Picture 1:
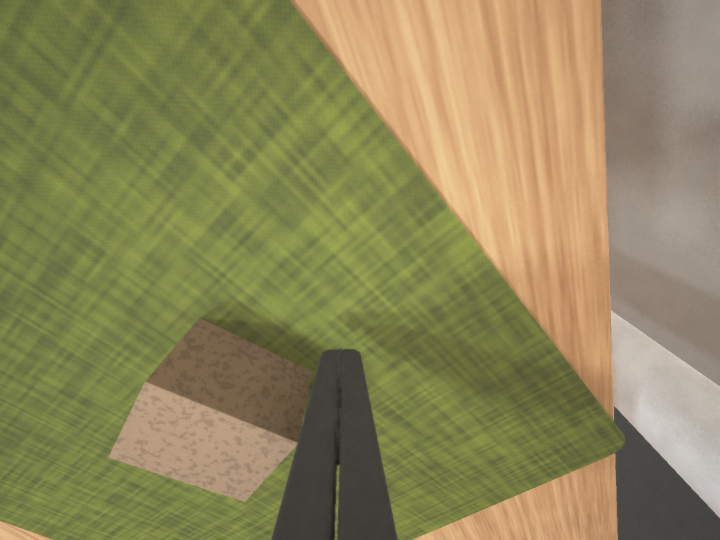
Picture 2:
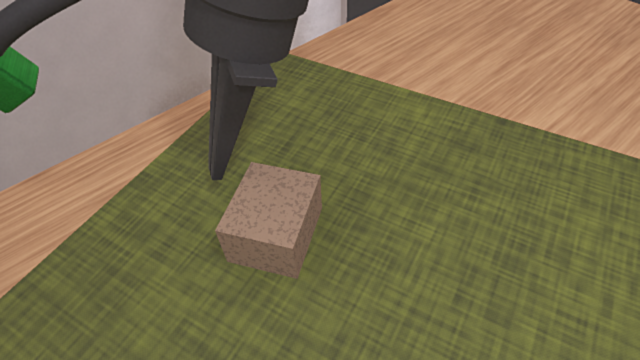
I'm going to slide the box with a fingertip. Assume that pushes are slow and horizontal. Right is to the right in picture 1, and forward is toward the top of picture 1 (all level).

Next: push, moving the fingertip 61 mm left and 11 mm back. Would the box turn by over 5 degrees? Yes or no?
Yes

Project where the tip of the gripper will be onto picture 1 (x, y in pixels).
(205, 371)
